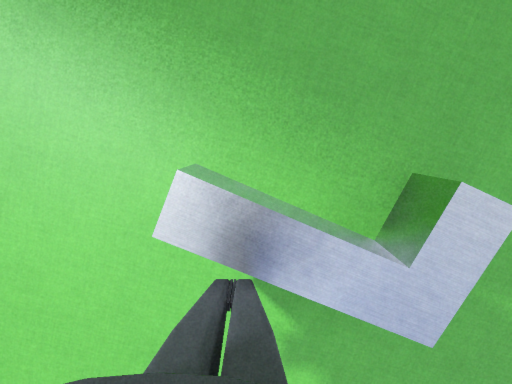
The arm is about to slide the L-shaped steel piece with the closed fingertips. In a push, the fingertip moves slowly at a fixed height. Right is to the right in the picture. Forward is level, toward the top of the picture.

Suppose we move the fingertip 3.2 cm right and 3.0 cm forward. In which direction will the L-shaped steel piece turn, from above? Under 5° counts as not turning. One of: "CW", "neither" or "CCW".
CW
